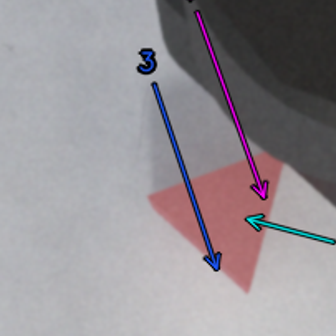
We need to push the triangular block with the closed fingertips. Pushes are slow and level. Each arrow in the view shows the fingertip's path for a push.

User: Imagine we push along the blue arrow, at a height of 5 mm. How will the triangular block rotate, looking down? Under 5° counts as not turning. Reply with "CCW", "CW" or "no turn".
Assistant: CCW
